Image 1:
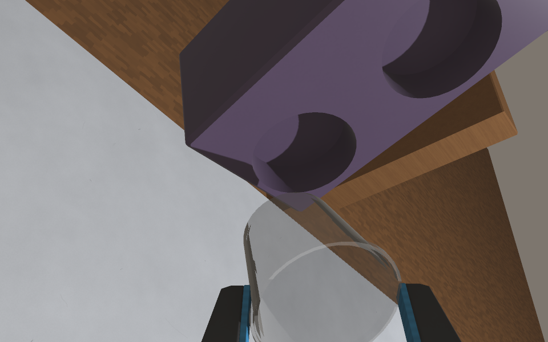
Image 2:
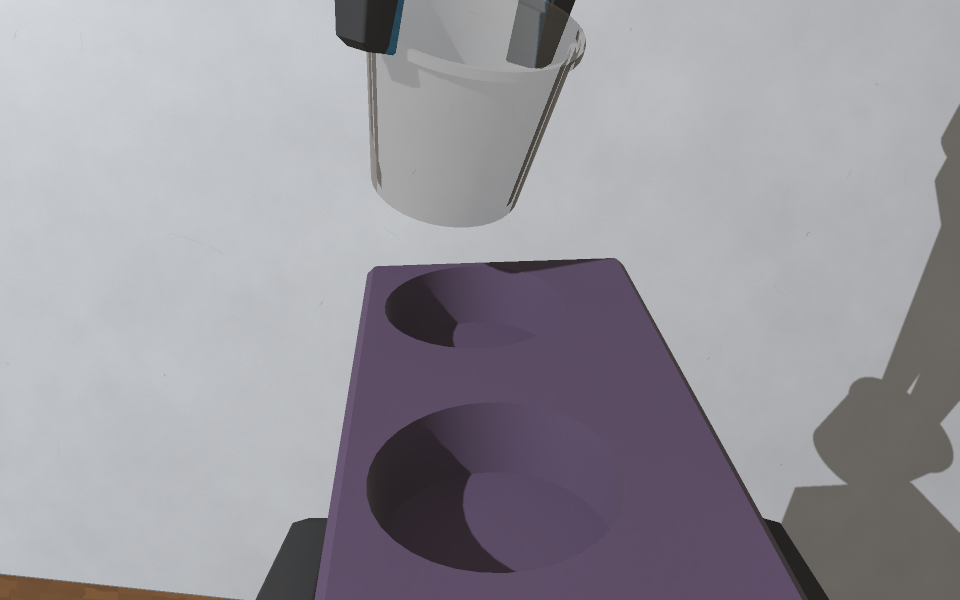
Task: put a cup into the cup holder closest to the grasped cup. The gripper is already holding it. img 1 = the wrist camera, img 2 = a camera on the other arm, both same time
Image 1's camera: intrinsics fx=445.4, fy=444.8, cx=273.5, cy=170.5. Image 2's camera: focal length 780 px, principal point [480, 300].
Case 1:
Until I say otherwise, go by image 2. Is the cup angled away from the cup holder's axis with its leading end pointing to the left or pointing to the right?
Left

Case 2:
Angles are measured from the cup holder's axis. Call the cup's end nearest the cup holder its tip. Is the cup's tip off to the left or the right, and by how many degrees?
The left, 10°

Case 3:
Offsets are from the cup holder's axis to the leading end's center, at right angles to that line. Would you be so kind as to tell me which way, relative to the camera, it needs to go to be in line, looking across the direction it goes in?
Toward the camera

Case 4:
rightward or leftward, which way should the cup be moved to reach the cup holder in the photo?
rightward

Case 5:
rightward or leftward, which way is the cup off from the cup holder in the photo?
leftward

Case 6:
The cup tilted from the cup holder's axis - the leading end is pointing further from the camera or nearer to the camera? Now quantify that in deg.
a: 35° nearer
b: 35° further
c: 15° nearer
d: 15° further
d
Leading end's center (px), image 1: [289, 233]
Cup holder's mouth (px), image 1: [304, 155]
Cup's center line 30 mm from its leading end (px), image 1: [318, 289]
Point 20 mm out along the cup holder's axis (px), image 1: [318, 195]
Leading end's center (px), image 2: [445, 182]
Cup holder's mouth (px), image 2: [474, 303]
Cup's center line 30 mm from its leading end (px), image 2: [467, 58]
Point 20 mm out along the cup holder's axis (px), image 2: [473, 217]
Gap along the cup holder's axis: 21.7 mm
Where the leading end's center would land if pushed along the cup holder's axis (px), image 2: [448, 269]
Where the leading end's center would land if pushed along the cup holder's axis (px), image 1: [278, 190]

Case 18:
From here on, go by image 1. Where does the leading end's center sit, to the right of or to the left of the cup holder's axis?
Left

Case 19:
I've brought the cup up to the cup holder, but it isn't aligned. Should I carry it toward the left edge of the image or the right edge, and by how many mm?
The right edge, 13.5 mm
